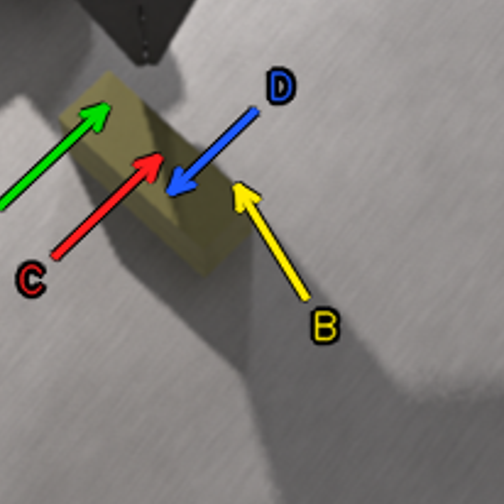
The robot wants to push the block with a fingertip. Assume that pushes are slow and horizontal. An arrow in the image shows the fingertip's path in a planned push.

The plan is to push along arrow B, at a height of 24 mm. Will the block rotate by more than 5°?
Yes
